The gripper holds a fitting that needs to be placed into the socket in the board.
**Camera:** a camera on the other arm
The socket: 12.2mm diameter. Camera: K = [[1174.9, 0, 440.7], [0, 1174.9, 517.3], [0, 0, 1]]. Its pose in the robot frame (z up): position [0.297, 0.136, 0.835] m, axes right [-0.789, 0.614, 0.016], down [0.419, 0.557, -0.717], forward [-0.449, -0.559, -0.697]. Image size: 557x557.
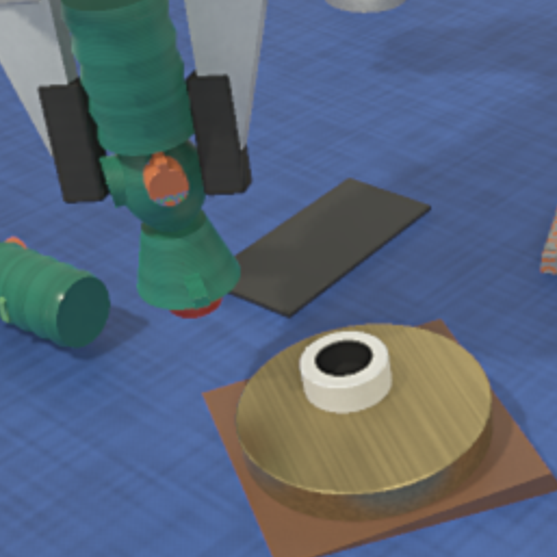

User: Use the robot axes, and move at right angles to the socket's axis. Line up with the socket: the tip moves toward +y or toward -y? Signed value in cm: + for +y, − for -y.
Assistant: 2.45
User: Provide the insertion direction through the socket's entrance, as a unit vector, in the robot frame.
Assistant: [-0.09, 0.03, -1.00]
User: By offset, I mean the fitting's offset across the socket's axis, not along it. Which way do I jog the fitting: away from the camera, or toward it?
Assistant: toward
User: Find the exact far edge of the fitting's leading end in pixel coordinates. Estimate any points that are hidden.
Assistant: (193, 288)
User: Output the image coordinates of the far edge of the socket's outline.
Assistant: (339, 341)
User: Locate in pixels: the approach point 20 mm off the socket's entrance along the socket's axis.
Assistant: (330, 280)
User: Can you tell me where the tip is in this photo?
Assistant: (195, 302)
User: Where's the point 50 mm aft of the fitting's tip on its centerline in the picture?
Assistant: (134, 79)
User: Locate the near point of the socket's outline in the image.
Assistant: (348, 375)
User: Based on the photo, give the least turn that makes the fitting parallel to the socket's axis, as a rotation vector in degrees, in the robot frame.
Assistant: [0, 0, 0]
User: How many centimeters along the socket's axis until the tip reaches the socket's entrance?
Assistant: 1.17 cm
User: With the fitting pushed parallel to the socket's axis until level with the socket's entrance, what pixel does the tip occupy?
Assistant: (207, 345)
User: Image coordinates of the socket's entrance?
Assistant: (343, 357)
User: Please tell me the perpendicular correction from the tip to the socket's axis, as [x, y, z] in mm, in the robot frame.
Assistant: [-19.9, 24.5, 2.5]
